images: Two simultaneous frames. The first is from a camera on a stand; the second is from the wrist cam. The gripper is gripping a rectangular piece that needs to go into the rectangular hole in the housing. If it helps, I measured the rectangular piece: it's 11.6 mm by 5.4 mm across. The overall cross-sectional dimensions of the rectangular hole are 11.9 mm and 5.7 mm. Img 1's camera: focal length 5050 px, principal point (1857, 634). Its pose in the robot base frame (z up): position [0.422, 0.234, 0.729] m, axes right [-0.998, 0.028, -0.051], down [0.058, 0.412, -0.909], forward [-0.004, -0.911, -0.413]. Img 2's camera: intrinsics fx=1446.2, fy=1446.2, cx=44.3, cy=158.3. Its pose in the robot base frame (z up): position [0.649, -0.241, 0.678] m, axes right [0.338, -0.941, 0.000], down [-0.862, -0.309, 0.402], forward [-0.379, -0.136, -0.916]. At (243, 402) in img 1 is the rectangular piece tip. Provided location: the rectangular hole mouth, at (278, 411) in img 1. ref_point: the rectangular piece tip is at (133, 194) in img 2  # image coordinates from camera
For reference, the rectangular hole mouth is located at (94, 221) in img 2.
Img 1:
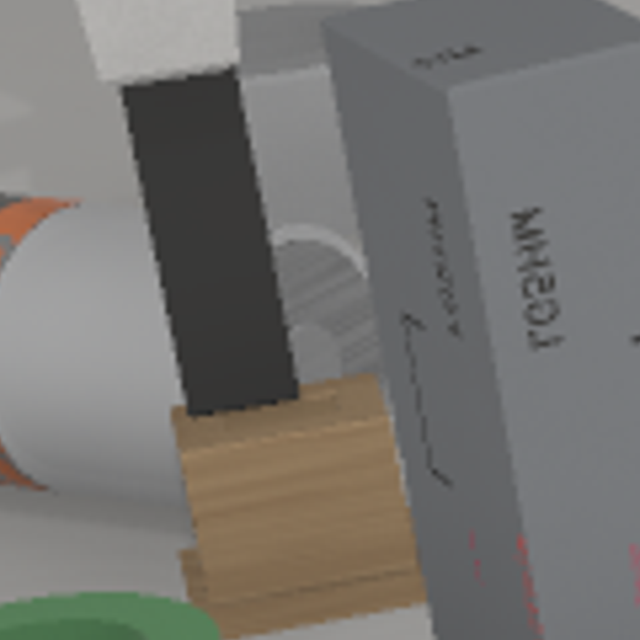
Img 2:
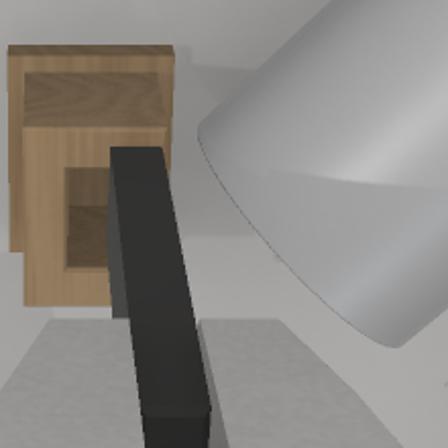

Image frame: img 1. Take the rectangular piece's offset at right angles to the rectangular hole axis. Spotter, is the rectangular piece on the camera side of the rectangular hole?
No

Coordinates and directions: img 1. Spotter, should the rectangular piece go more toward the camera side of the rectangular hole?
Yes

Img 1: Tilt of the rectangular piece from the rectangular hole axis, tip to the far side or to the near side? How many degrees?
0 degrees

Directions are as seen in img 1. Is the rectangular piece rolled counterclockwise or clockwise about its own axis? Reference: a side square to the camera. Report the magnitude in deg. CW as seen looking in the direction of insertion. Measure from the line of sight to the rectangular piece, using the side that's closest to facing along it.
0 degrees
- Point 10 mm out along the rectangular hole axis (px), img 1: (261, 323)
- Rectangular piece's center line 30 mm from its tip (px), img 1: (189, 135)
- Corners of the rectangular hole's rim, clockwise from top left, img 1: (218, 412), (333, 392), (338, 410), (223, 430)
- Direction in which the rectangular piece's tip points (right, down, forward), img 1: [0.06, 0.91, 0.41]
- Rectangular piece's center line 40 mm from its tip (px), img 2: (161, 401)
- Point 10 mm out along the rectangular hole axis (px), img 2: (97, 264)
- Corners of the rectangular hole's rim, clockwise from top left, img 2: (68, 170), (121, 170), (119, 269), (67, 269)
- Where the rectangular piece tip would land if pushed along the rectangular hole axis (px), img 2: (133, 194)
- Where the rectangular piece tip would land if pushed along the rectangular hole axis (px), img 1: (244, 404)
